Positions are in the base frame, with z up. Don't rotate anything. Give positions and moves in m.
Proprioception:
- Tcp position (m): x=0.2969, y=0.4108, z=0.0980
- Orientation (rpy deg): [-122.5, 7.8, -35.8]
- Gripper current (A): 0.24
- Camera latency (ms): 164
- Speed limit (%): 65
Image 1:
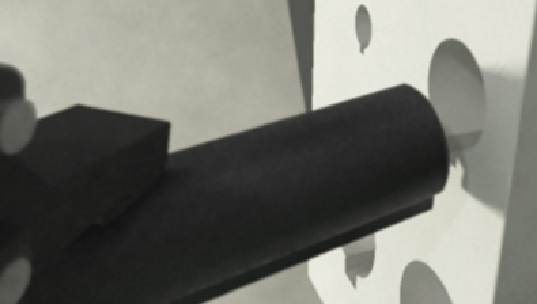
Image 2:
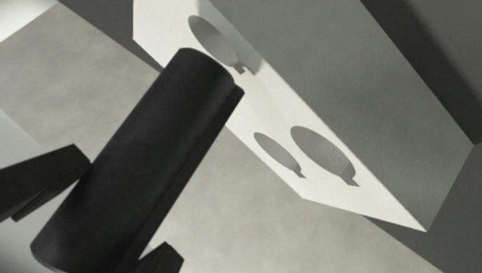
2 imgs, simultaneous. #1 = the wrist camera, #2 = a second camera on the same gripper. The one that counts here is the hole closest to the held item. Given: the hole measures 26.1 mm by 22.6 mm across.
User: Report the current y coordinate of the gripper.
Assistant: 0.4108

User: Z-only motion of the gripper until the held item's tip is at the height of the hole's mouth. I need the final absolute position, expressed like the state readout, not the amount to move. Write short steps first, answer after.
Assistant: Now at x=0.2969, y=0.4108, z=0.0980
Move by x=0.0000, y=0.0000, z=-0.0090
x: 0.2969 + 0.0000 = 0.2969
y: 0.4108 + 0.0000 = 0.4108
z: 0.0980 - 0.0090 = 0.0890
=> x=0.2969, y=0.4108, z=0.0890

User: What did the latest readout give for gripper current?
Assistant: 0.24 A
